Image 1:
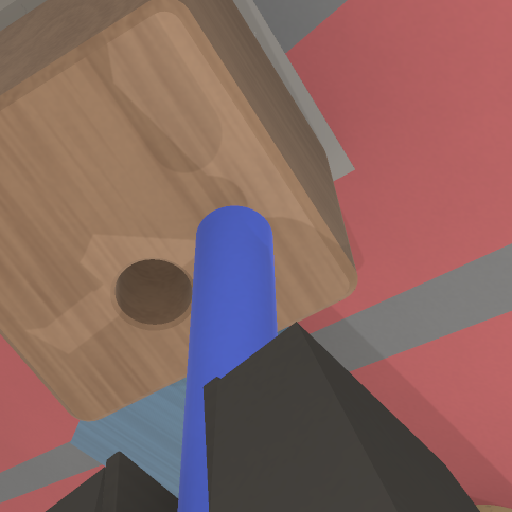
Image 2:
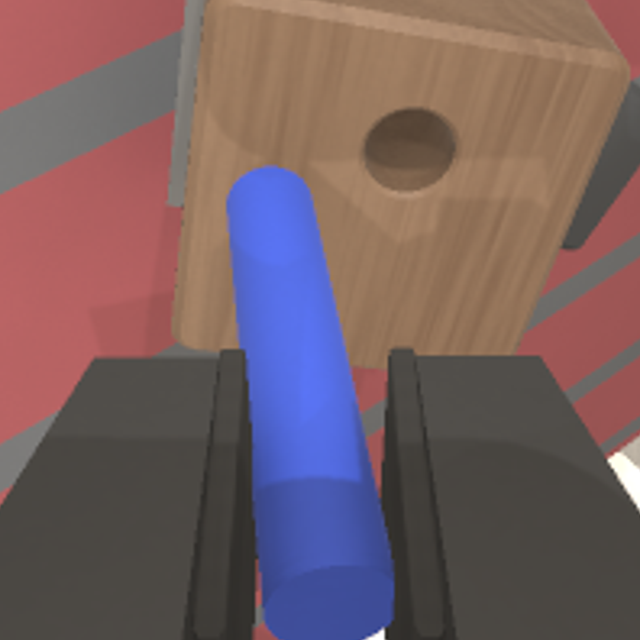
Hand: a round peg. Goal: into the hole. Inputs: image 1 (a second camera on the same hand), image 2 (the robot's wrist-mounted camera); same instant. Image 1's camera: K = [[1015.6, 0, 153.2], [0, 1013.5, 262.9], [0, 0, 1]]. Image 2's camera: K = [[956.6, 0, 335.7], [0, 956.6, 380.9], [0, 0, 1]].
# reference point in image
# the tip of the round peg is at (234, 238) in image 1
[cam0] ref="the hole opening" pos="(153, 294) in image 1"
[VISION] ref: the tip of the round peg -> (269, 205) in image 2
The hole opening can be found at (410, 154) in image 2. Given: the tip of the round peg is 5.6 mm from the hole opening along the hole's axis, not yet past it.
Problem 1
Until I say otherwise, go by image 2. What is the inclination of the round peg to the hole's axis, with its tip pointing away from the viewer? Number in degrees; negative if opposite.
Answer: 0.8
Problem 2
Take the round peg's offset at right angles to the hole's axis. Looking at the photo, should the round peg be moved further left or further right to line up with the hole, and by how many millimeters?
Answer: Further right, 13.8 mm
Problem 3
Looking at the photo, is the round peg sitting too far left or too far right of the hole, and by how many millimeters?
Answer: Too far left, 13.8 mm
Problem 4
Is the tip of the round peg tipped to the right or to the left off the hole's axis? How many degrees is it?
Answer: left, 4.1°
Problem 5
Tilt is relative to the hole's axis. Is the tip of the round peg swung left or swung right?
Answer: It's swung left.
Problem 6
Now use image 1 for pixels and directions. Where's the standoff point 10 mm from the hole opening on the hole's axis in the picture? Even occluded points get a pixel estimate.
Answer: (149, 345)
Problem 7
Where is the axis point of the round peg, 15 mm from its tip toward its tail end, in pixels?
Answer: (233, 327)
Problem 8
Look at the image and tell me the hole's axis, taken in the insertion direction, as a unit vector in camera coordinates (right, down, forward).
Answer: [0.04, -0.51, 0.86]
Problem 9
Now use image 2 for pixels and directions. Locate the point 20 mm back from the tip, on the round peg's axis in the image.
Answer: (290, 338)
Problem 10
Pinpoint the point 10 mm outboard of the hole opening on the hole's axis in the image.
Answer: (423, 210)
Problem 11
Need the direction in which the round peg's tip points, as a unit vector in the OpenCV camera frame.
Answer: [-0.13, -0.65, 0.75]
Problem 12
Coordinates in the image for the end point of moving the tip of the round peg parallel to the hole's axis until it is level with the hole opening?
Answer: (268, 174)
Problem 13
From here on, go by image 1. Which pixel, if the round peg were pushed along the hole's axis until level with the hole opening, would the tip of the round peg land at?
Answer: (232, 213)
